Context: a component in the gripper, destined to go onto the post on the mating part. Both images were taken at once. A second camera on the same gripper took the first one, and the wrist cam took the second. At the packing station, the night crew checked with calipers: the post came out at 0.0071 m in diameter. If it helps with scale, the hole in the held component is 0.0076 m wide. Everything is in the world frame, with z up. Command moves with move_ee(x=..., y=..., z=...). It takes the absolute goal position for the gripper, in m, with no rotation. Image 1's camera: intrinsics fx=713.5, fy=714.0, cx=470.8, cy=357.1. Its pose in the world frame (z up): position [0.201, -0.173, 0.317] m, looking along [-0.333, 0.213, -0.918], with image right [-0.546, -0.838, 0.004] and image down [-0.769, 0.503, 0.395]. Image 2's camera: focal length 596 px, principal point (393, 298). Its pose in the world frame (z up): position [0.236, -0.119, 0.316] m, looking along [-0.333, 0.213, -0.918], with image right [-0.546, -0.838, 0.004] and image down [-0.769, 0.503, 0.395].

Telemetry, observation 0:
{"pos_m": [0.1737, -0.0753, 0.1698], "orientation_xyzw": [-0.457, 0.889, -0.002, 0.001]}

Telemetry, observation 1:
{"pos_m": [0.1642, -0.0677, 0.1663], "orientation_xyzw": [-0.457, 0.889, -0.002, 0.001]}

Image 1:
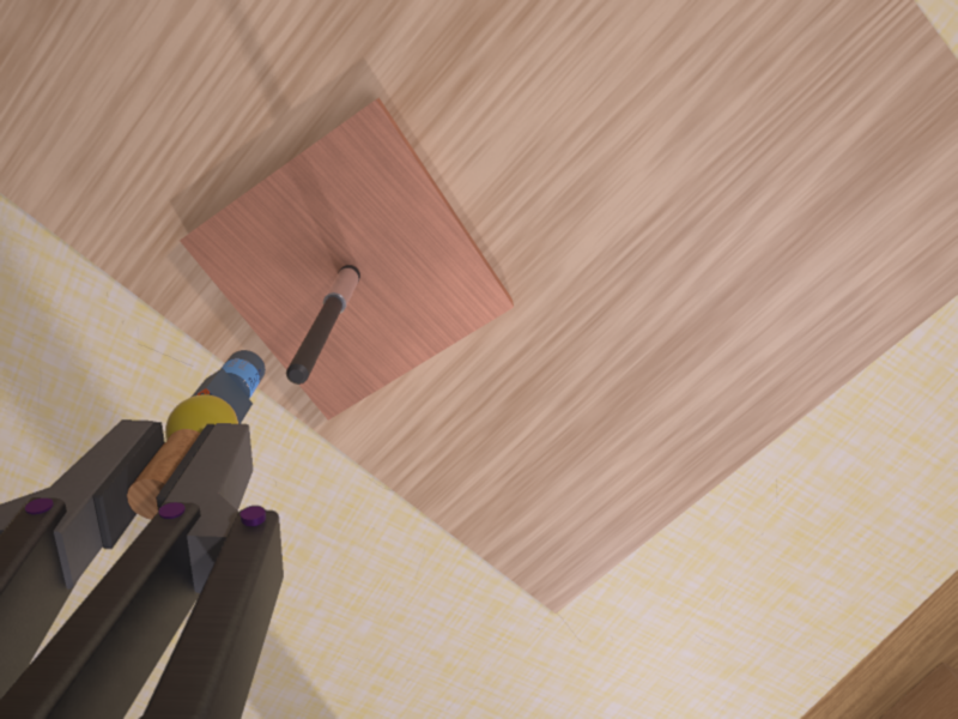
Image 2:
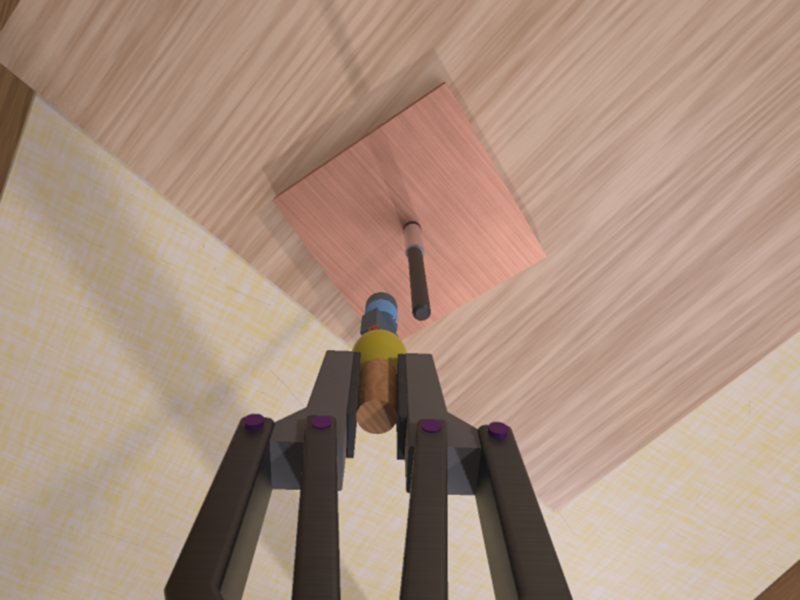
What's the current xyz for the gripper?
[0.1642, -0.0677, 0.1663]
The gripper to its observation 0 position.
move_ee(x=0.1737, y=-0.0753, z=0.1698)
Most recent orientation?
[-0.457, 0.889, -0.002, 0.001]
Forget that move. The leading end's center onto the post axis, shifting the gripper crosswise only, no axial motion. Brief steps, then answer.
Now at [0.1642, -0.0677, 0.1663]
Move by [-0.0107, -0.0108, 0.0000]
x: 0.1642 - 0.0107 = 0.1535
y: -0.0677 - 0.0108 = -0.0785
z: 0.1663 + 0.0000 = 0.1663
Final answer: move_ee(x=0.1535, y=-0.0785, z=0.1663)
